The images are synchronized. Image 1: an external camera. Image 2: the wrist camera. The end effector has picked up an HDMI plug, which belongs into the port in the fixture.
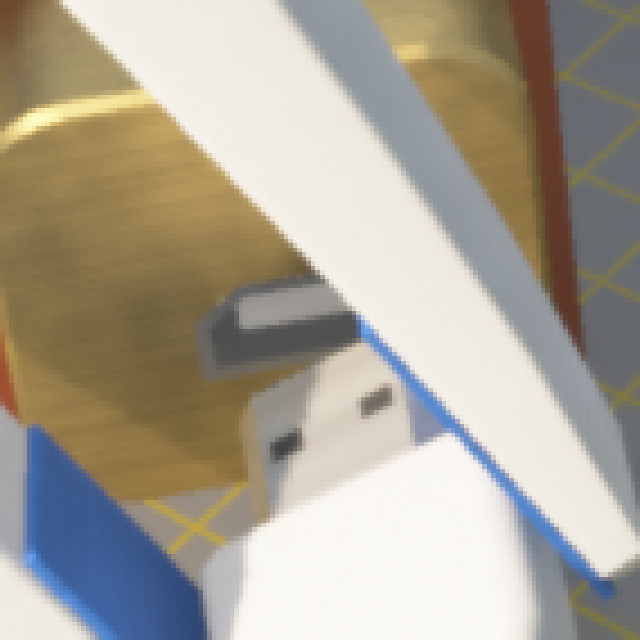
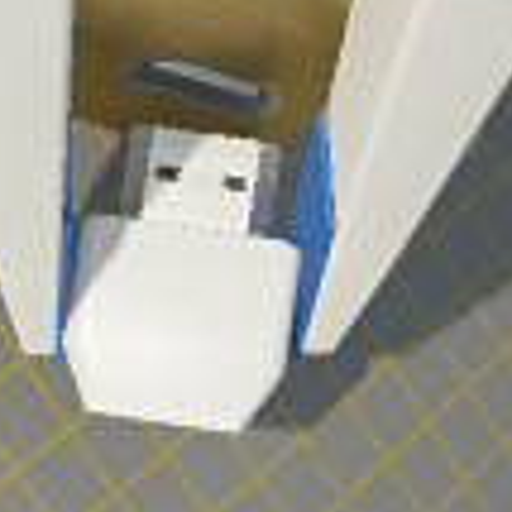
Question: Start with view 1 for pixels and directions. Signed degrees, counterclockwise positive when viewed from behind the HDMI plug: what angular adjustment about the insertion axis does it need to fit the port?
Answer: -29.0
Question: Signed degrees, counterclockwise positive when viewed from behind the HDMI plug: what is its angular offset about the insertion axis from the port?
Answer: +29.0
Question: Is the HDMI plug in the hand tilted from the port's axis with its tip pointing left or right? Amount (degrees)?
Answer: Left, 2.1 deg
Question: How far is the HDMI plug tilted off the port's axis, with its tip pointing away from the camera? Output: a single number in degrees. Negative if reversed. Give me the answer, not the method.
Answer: -17.6
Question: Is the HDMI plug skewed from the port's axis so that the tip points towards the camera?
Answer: Yes
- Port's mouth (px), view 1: (332, 314)
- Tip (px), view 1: (340, 372)
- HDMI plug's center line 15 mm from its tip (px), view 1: (384, 602)
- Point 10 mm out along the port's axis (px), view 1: (349, 430)
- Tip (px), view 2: (206, 136)
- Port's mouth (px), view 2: (206, 86)
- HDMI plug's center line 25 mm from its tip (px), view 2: (165, 402)
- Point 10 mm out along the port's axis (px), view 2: (205, 184)
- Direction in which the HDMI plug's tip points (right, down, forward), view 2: [0.15, -0.99, -0.03]
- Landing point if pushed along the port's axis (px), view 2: (207, 85)
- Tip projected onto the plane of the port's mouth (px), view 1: (331, 311)
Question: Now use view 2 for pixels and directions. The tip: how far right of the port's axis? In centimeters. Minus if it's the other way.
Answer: 0.01
